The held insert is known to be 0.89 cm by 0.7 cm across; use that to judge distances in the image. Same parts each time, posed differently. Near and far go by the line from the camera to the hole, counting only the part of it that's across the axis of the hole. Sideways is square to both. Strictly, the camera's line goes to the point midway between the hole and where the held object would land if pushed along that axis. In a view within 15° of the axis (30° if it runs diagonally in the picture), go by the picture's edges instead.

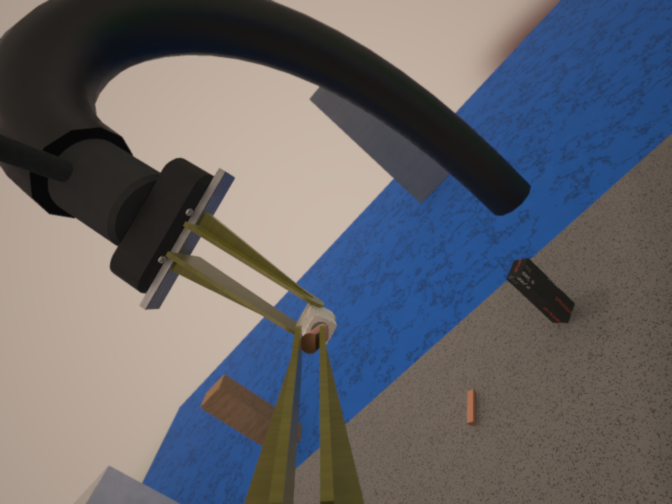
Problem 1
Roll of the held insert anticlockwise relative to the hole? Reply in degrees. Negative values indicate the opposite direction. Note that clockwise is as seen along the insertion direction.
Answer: 30
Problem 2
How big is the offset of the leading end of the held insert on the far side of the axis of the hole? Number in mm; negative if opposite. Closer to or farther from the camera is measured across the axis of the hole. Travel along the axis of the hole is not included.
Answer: -1.1
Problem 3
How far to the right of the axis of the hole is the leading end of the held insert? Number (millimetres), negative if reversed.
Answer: 1.5
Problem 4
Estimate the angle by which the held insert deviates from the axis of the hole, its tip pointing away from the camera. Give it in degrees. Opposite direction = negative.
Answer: 17
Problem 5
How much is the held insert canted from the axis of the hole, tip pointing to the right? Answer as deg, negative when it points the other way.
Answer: 12
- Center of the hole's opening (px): [320, 330]
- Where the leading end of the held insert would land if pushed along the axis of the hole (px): [321, 327]

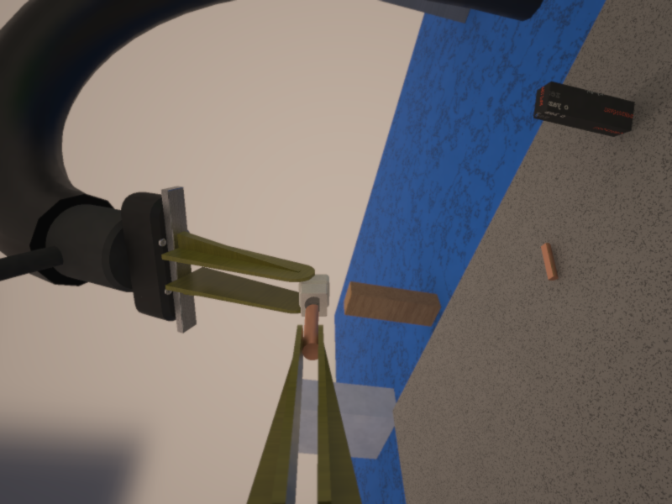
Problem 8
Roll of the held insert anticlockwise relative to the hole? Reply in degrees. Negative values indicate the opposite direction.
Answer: 0
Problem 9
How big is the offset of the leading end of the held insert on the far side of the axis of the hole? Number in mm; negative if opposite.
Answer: 0.0
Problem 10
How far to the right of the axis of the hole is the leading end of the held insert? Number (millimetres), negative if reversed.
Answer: 0.0
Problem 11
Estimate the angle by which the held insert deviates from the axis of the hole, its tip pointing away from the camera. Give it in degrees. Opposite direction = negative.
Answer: 0
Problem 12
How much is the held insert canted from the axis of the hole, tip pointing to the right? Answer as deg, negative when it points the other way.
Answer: 0
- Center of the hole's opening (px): [313, 305]
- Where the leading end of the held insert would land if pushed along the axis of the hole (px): [313, 305]

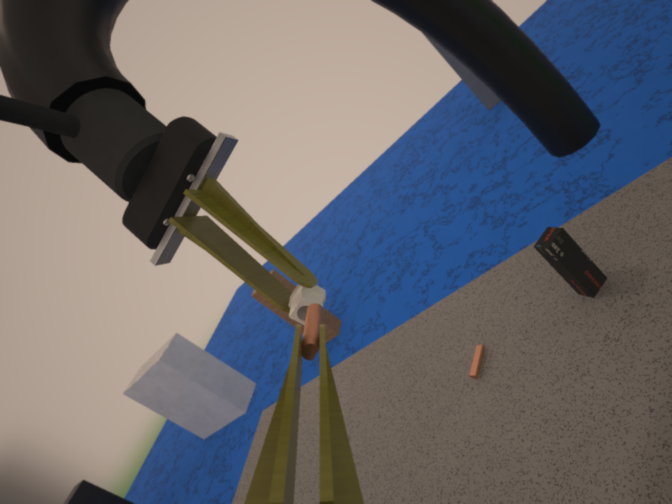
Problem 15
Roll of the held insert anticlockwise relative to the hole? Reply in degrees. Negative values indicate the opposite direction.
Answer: 3
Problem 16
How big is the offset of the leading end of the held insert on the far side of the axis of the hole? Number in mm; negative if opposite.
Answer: -9.7
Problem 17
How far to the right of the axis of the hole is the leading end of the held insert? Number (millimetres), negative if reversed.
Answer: 5.0
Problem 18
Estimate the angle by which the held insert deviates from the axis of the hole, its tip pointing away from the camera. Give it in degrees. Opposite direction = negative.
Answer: 0
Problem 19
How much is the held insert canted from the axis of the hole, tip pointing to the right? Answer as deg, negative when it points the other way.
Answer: 2
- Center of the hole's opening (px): [305, 313]
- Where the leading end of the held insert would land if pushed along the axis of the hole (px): [316, 298]

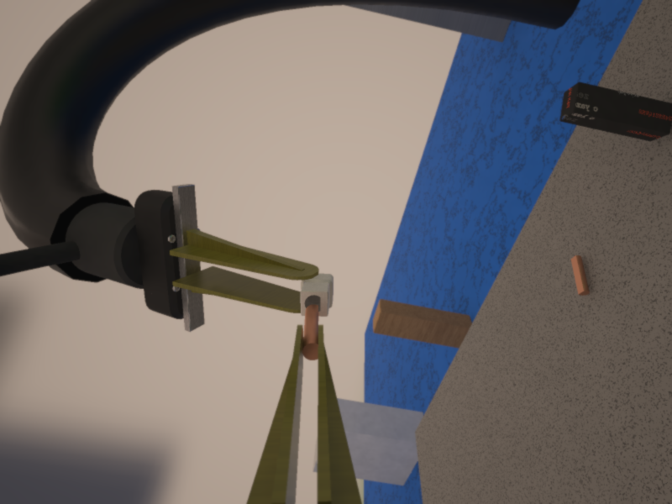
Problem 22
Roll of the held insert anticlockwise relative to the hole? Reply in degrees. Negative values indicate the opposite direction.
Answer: 0
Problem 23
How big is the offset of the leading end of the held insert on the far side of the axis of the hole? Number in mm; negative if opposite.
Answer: 4.1
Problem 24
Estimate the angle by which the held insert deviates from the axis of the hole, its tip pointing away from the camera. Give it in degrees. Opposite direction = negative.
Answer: -1
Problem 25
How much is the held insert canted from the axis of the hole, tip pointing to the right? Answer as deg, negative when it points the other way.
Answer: -5
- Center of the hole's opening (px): [314, 303]
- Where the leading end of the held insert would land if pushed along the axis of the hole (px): [313, 311]

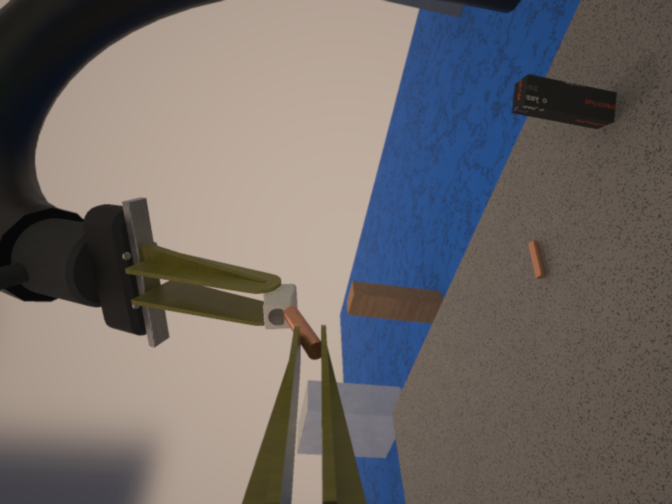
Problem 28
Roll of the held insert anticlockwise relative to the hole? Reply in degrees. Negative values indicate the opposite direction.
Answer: 0
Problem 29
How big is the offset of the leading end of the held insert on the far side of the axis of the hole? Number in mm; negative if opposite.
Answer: -4.0
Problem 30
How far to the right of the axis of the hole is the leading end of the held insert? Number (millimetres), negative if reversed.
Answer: 6.7
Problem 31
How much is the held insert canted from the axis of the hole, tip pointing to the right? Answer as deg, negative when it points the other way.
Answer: -21
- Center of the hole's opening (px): [277, 317]
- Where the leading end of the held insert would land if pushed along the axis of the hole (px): [291, 312]

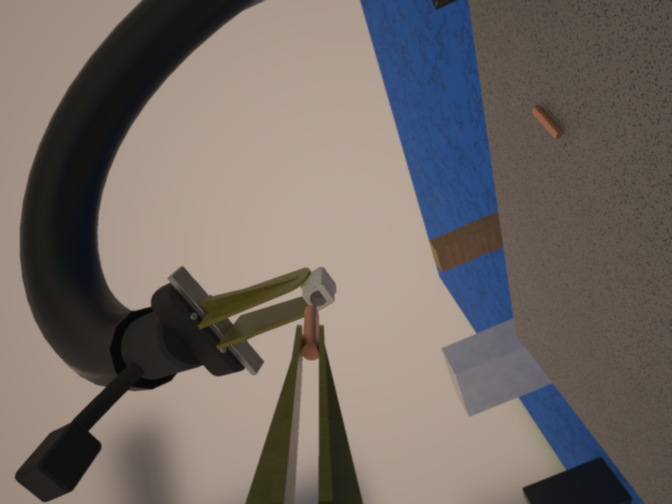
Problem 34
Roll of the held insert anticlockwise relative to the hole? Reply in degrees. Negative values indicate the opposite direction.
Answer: -21
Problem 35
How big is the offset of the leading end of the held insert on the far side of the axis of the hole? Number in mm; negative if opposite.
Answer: -4.3
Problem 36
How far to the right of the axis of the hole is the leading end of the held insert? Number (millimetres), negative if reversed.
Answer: -2.9
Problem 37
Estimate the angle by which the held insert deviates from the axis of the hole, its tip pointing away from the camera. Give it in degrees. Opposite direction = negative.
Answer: 0
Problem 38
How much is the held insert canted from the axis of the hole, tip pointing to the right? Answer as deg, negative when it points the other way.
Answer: 0
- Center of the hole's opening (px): [318, 298]
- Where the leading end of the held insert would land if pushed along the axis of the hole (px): [313, 291]

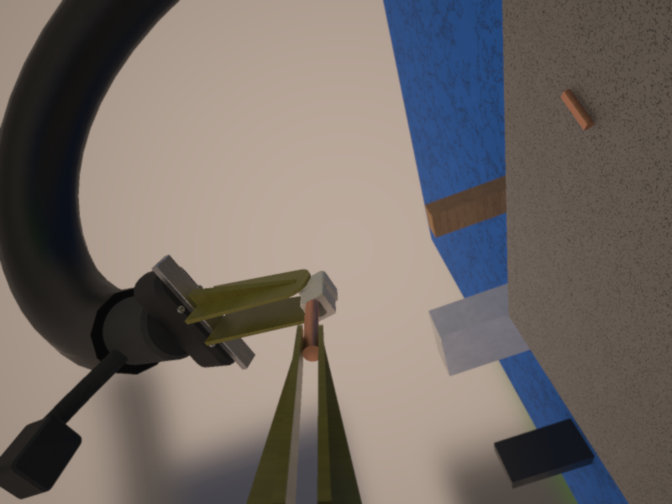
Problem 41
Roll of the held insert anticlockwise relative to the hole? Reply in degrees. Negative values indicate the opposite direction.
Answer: -31
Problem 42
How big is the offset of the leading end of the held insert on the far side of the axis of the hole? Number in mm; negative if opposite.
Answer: -3.7
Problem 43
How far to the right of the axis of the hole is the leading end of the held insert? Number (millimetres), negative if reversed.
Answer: -2.4
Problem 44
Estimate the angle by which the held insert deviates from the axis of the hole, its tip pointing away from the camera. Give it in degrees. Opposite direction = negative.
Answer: 0
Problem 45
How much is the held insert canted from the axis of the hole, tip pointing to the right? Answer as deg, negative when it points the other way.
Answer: 0
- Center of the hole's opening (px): [318, 309]
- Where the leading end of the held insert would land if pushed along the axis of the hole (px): [313, 303]

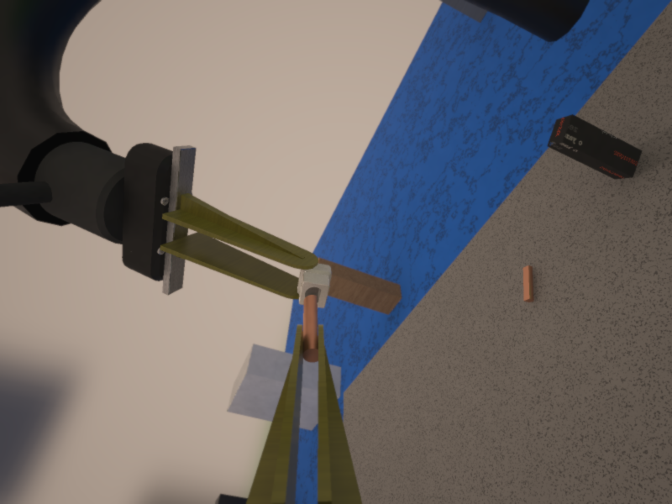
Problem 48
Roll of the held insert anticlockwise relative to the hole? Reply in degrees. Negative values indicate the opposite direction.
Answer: 13
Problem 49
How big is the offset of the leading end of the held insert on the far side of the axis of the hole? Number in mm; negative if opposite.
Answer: -2.0
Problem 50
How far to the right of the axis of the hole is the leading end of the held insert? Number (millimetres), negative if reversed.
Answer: -0.9
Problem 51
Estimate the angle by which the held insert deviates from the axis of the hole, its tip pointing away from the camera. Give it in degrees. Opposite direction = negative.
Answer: -10
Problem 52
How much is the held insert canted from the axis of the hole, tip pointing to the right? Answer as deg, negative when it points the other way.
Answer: -1
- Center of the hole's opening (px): [314, 295]
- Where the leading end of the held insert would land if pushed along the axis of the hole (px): [312, 291]
